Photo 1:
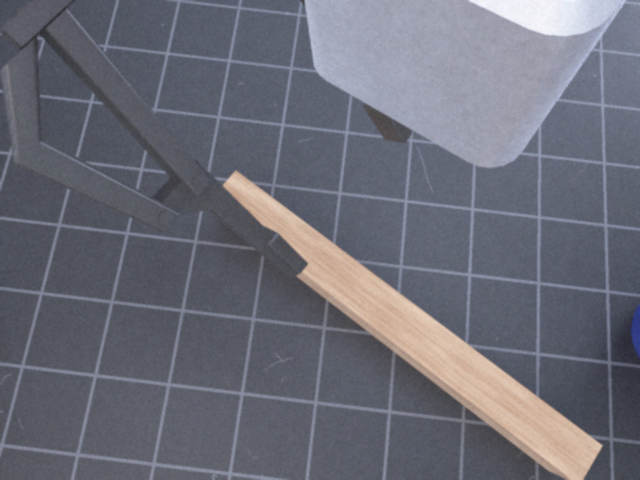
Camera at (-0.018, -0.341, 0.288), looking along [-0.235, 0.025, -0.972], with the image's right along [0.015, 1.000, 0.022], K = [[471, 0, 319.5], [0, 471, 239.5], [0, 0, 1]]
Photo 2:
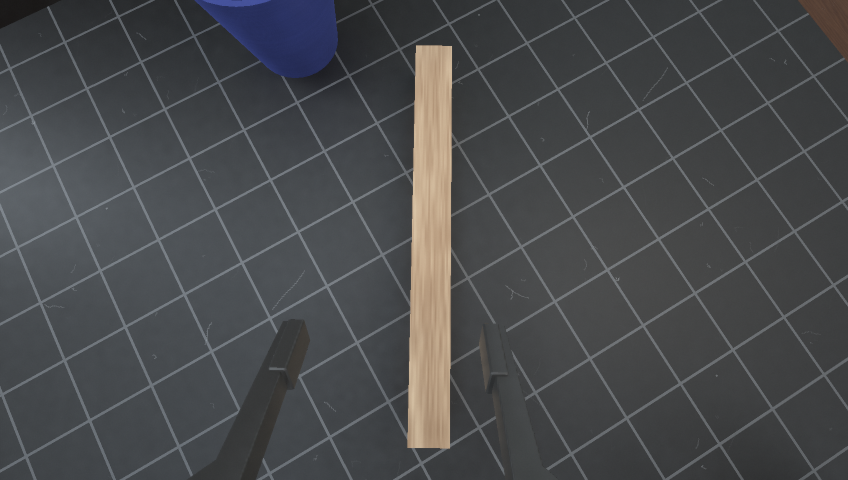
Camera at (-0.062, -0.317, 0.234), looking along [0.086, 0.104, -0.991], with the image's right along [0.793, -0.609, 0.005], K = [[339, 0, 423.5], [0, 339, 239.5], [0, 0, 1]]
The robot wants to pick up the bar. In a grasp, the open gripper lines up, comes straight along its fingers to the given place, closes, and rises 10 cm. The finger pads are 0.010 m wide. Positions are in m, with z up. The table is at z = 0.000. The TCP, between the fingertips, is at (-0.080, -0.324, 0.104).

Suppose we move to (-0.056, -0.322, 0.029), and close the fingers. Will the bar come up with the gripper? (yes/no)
yes
